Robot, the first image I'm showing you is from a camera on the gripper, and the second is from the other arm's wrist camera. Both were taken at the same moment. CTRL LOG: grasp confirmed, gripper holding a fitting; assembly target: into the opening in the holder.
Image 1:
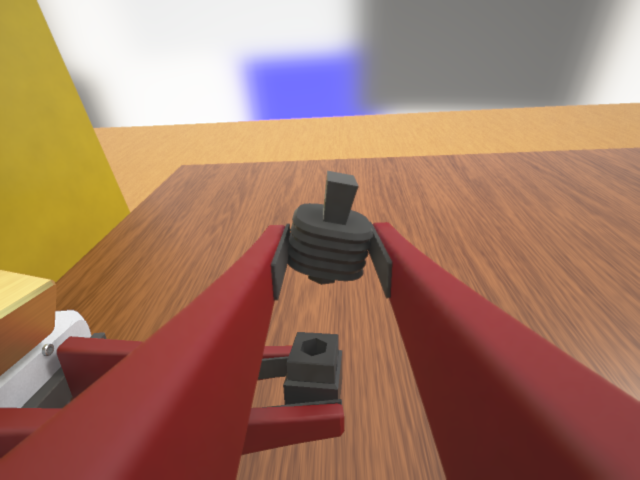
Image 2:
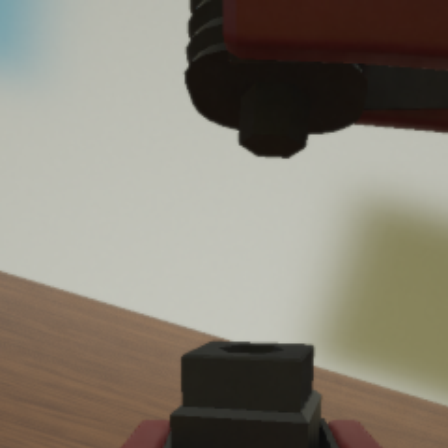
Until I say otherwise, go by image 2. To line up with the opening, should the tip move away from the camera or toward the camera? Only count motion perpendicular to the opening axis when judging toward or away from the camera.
Toward
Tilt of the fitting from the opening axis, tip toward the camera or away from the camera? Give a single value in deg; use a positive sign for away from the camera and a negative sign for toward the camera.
-12
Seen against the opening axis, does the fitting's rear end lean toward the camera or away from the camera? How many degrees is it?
Away, 12 degrees
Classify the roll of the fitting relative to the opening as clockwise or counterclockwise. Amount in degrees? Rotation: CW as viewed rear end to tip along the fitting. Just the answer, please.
Counterclockwise, 7 degrees
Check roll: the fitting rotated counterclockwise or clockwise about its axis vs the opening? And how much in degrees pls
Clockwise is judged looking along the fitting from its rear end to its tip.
Counterclockwise, 7 degrees
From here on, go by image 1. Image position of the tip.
(321, 277)
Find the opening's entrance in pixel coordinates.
(313, 346)
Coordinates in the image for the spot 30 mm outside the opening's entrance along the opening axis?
(311, 275)
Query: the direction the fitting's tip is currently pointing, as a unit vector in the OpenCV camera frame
[-0.18, 0.91, 0.37]
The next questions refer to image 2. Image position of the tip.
(271, 146)
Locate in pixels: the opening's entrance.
(251, 348)
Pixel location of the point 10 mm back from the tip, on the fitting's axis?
(277, 78)
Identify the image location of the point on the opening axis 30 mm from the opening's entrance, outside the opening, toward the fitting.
(253, 146)
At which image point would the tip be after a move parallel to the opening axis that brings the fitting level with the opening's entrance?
(268, 346)
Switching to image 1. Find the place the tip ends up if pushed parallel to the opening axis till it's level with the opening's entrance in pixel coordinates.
(323, 350)
